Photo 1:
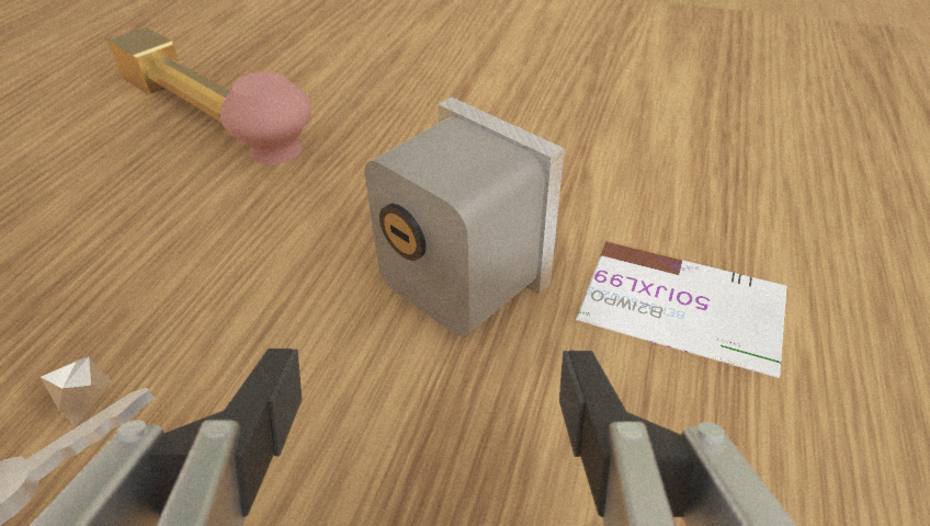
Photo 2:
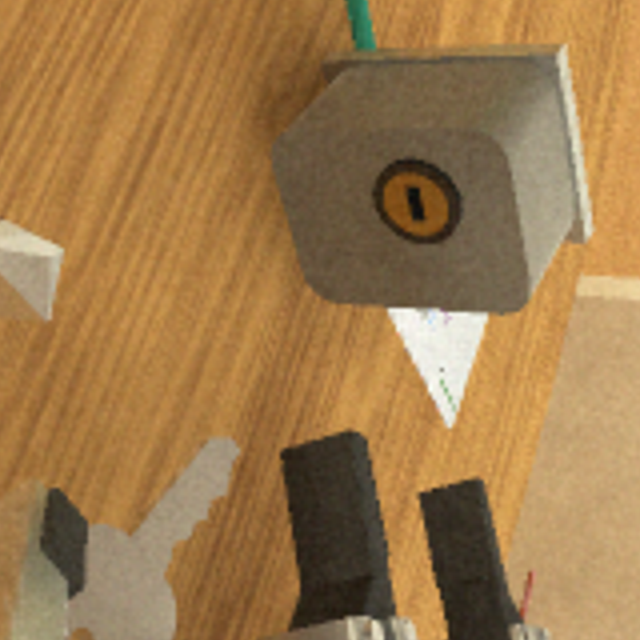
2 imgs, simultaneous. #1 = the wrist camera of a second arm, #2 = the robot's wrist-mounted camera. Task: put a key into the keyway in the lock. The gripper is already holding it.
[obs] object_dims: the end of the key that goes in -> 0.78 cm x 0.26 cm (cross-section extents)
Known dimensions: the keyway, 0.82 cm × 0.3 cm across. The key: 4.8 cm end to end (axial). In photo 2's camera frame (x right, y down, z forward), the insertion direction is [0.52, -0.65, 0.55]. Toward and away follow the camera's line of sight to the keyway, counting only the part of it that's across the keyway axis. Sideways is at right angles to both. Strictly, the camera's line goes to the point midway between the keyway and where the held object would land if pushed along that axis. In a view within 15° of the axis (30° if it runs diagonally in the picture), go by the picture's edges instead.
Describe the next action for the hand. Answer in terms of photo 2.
Turn the key 25° clockwise, as seen from its back end. Shift the key 0.7 mm to the far side. Then guide it straight in.
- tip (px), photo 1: (150, 393)
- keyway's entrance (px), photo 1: (399, 234)
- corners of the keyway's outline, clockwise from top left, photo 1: (390, 224), (409, 236), (409, 244), (391, 231)
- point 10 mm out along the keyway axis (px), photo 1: (374, 250)
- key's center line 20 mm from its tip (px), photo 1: (62, 450)
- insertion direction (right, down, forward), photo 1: [0.68, -0.50, 0.53]
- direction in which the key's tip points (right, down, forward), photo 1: [0.69, -0.50, 0.52]
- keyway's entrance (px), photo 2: (415, 204)
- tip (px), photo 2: (230, 446)
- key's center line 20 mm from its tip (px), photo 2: (164, 531)
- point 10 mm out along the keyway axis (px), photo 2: (396, 229)
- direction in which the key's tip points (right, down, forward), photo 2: [0.53, -0.64, 0.55]
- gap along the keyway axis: 77.5 mm
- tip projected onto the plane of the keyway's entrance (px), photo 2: (417, 202)
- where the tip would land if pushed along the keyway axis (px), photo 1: (398, 232)
